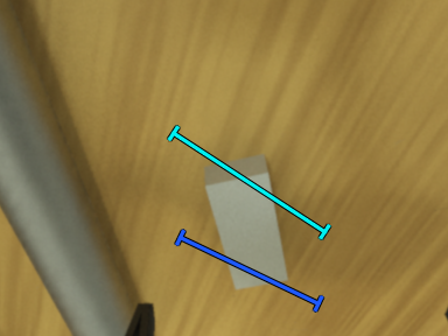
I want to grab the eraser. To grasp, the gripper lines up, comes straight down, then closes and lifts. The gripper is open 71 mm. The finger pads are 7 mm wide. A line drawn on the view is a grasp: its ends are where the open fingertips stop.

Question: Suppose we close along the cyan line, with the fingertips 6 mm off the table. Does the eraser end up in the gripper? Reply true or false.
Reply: false
